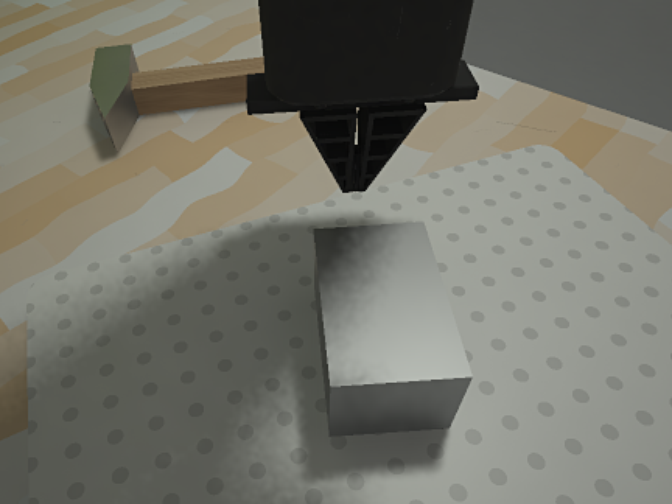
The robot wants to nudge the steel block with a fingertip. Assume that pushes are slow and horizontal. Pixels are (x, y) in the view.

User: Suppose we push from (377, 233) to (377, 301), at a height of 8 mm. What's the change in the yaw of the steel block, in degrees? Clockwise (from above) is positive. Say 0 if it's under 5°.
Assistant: 0
